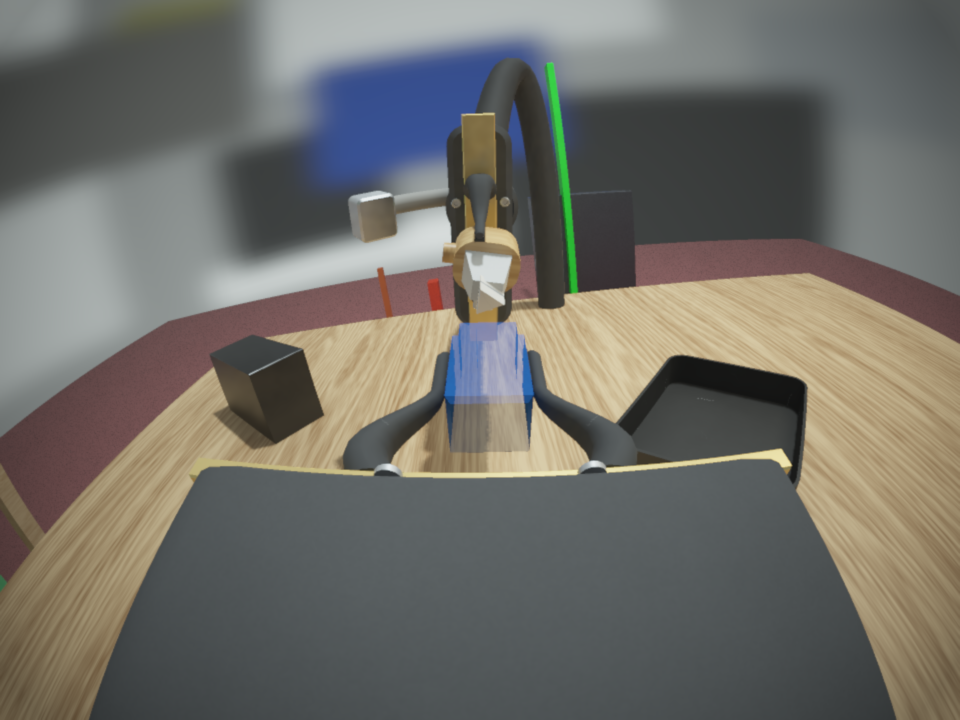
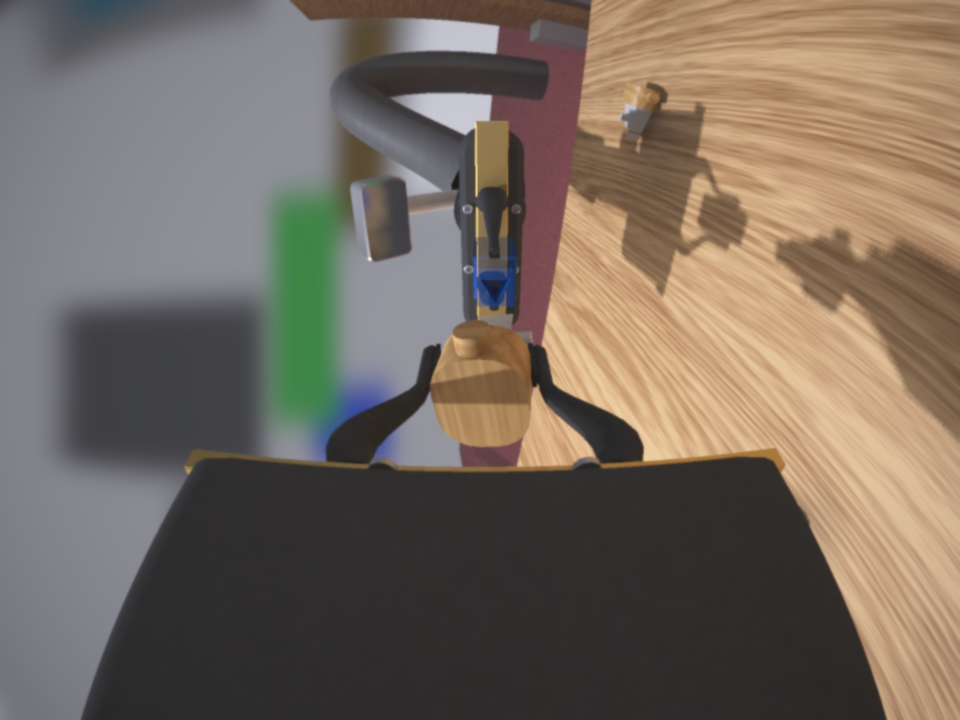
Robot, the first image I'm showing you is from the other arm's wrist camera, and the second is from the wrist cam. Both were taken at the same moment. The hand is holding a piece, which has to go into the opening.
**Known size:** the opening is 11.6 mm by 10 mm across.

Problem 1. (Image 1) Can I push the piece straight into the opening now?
Not yet. Tilt the piece's tail end 7.4° farther from the camera, pivoting on its leading end. Twist it 8.7° clockwise, as seen from its tail end. Then push it straight in.
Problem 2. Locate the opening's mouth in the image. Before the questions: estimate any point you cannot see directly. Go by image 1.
(488,344)
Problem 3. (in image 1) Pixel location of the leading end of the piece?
(487,302)
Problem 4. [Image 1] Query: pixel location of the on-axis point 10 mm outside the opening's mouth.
(488,327)
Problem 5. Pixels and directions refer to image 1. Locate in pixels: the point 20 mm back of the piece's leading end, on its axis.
(486,276)
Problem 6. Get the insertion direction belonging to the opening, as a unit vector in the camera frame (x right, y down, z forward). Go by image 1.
[-0.01, 0.54, -0.84]
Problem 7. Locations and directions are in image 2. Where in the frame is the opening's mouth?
(495,287)
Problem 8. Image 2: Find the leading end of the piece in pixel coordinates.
(497,323)
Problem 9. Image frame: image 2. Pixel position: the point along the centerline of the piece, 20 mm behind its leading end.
(491,356)
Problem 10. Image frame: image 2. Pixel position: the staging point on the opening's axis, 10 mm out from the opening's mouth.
(496,298)
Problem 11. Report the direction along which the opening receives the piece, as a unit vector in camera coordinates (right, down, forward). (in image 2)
[0.01, -0.56, 0.83]
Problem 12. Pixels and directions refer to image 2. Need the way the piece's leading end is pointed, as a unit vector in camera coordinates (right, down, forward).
[0.14, -0.55, 0.82]
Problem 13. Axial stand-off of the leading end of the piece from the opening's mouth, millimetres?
28.8 mm
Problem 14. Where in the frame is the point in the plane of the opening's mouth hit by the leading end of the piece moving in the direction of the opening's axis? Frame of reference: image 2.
(495,287)
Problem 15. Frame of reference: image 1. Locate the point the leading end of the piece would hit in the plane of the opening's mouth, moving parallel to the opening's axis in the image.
(487,344)
